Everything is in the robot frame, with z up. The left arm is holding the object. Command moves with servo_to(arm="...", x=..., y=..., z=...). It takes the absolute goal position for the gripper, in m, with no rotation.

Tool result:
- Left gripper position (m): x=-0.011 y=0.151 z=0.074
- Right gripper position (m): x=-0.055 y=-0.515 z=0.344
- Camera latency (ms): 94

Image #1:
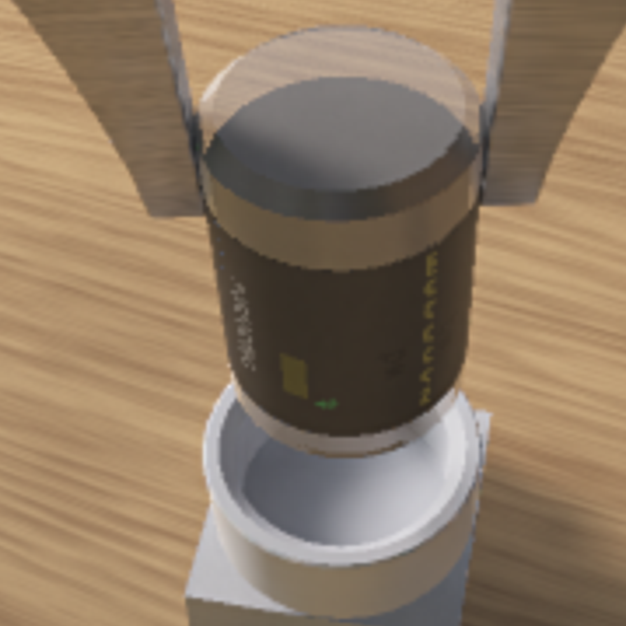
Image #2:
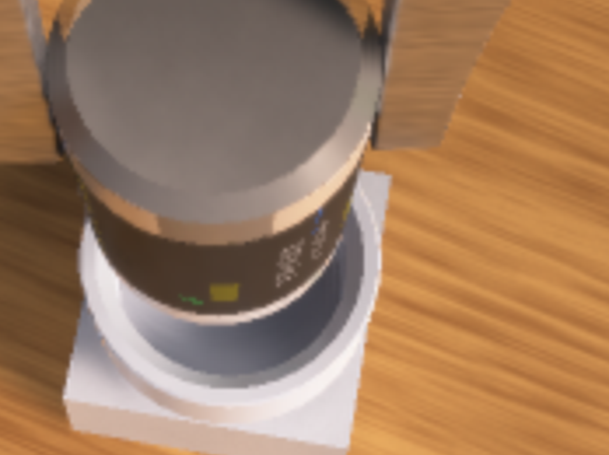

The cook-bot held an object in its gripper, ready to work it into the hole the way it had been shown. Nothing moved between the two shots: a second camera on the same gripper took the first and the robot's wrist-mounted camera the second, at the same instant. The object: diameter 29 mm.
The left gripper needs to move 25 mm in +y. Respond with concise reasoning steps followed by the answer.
Now at x=-0.011 y=0.151 z=0.074
Move by x=0.000 y=0.025 z=0.000
x: -0.011 + 0.000 = -0.011
y: 0.151 + 0.025 = 0.176
z: 0.074 + 0.000 = 0.074
So: servo_to(arm="left", x=-0.011, y=0.176, z=0.074)
